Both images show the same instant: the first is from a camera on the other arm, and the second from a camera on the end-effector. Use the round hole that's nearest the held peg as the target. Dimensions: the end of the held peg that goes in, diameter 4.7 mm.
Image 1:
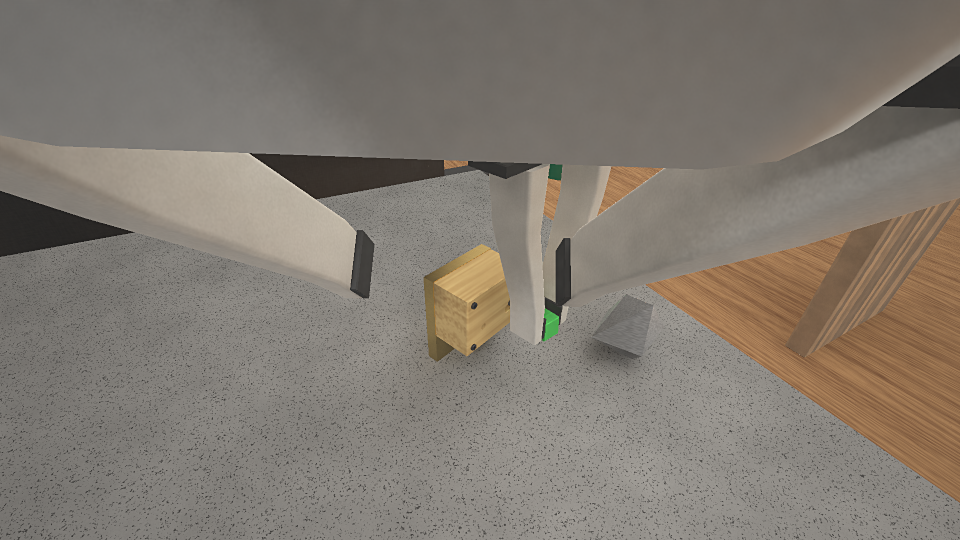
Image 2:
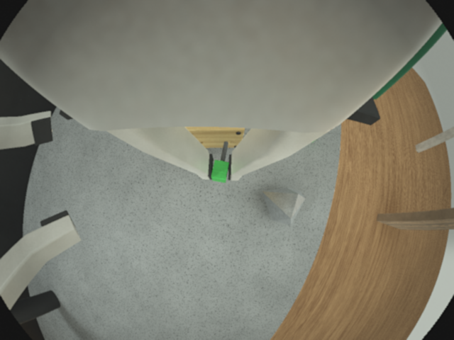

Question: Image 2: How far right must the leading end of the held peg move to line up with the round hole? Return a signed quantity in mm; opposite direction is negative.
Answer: 1
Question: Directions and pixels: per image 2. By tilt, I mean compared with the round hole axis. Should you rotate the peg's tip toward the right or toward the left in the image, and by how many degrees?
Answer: Toward the left, 10°
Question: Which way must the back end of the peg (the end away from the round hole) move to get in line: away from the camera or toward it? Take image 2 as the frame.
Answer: Away from the camera
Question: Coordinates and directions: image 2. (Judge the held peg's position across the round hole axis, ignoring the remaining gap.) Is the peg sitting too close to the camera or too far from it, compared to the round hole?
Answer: Too close
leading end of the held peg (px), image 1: (510, 302)
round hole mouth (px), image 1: (507, 308)
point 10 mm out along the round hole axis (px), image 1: (518, 314)
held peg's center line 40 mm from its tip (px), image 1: (551, 329)
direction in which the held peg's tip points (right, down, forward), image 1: [-0.62, -0.38, 0.69]
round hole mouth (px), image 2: (227, 142)
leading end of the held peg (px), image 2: (226, 142)
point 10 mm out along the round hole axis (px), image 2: (227, 151)
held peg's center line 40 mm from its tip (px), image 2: (218, 179)
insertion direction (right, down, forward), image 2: [0.00, -0.97, 0.22]
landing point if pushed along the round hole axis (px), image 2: (226, 139)
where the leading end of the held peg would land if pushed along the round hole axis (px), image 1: (507, 300)
